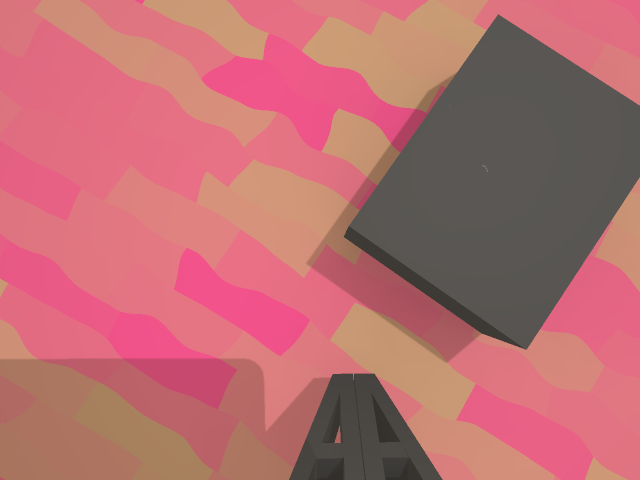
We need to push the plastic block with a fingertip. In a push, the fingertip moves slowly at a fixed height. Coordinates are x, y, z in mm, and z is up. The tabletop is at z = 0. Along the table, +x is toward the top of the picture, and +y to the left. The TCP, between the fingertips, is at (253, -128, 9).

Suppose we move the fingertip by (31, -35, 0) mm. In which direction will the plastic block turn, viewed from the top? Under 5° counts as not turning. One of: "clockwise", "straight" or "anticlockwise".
anticlockwise

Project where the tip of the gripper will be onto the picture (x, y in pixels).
(497, 255)
